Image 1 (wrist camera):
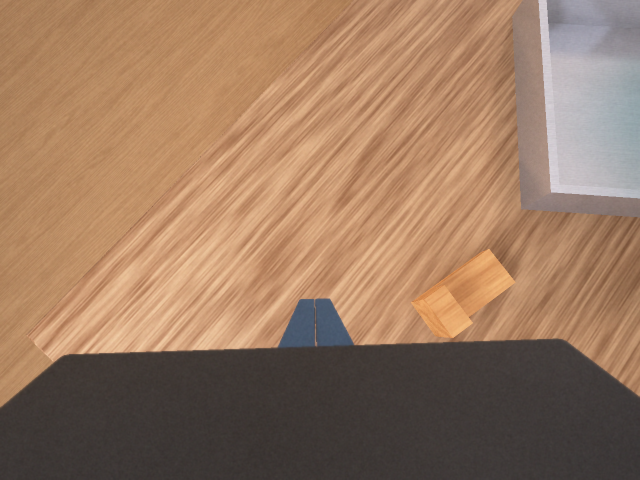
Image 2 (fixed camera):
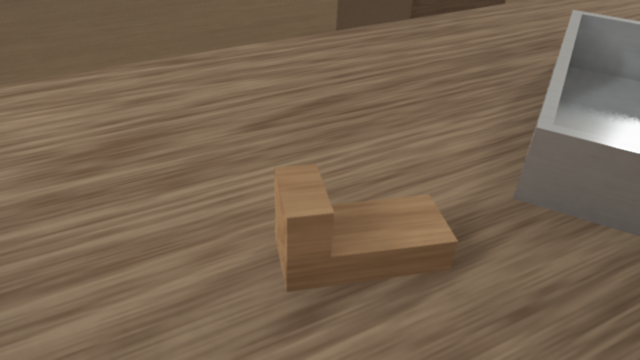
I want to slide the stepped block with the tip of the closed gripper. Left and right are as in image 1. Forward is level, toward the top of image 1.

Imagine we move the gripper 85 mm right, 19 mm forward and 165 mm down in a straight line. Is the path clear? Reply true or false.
false
